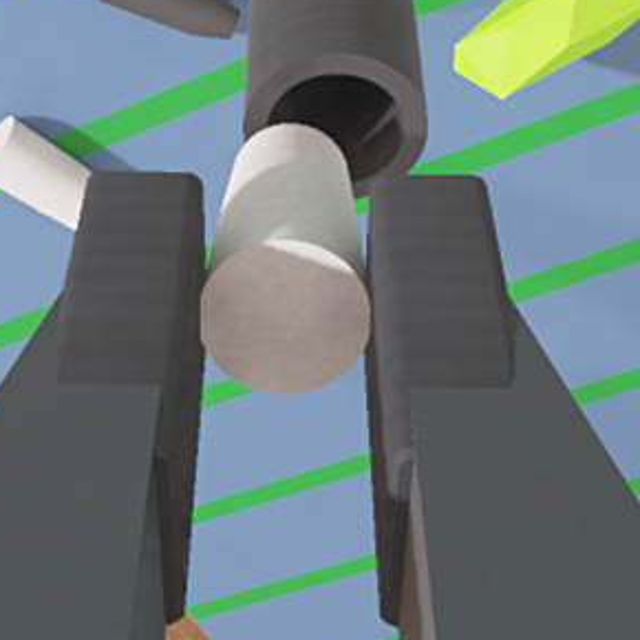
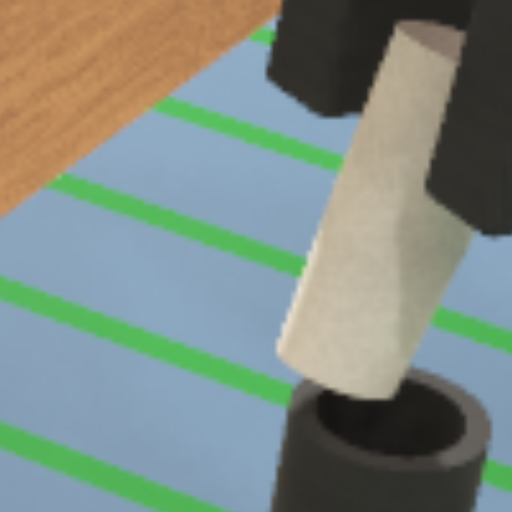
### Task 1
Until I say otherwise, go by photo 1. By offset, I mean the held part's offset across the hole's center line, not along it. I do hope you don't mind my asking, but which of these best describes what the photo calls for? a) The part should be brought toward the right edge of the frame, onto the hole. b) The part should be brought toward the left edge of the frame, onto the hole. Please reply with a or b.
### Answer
a

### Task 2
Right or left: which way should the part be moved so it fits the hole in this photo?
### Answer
right

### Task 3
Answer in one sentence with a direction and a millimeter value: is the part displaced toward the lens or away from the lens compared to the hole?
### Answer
It is displaced 3 mm away from the lens.

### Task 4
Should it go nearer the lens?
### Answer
Yes

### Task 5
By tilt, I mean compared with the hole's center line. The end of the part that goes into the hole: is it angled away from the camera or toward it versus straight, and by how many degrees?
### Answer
Away from the camera, 18°

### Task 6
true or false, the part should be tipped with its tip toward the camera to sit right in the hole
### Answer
true
